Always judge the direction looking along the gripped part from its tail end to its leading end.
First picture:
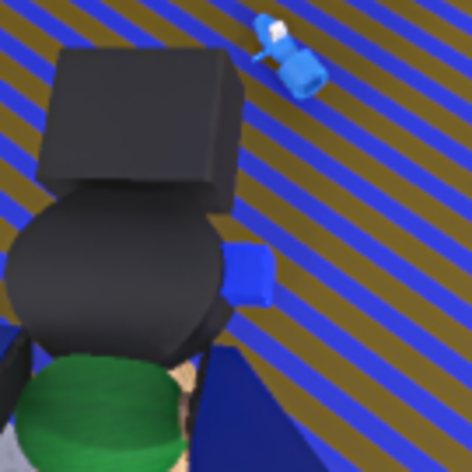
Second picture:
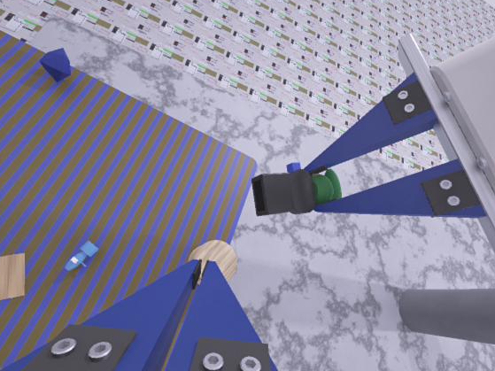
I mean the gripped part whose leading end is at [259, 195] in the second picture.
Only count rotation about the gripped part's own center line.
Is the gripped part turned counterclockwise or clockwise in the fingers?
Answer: counterclockwise
